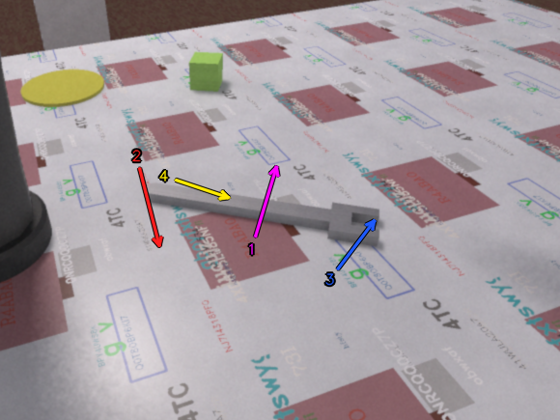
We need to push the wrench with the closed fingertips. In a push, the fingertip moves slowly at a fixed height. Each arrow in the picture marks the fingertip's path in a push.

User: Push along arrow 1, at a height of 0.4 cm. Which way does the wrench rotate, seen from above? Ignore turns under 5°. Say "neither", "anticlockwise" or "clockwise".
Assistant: clockwise
